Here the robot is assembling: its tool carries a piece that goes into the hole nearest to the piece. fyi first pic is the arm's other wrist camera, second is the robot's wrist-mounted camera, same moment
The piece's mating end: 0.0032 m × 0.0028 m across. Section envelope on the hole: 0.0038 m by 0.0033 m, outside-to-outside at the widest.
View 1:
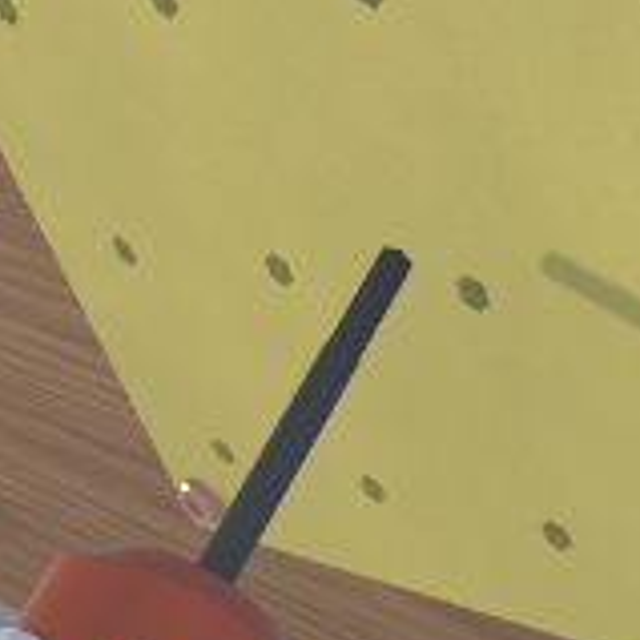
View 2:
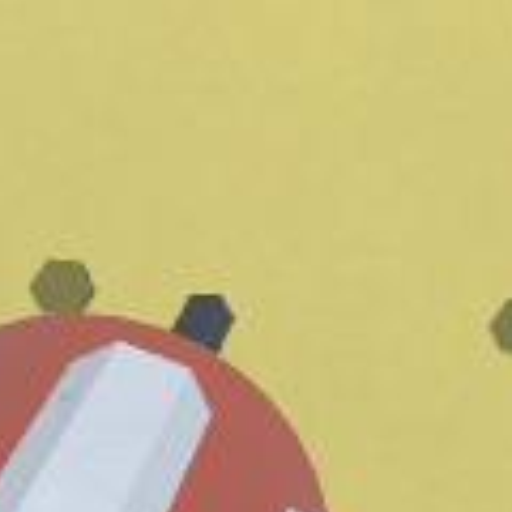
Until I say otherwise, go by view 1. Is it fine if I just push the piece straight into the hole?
No. Tilt the piece's back end 17° up in the image, pivoting on its tip. Turn it 8° clockwise, as seen from its back end. Move the piece 6.2 mm down in the image and 3.8 mm away from the camera. Then guide it straight in.
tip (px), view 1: [396, 258]
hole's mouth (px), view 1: [473, 293]
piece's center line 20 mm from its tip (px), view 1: [284, 453]
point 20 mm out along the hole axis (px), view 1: [317, 430]
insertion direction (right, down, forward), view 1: [0.65, -0.65, 0.40]
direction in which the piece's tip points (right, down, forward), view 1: [0.43, -0.83, 0.35]
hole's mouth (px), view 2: [62, 289]
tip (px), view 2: [206, 317]
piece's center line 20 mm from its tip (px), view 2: [150, 426]
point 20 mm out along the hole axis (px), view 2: [94, 338]
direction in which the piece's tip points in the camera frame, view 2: [0.00, -0.29, 0.96]
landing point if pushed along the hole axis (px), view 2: [192, 302]
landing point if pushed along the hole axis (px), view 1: [447, 216]
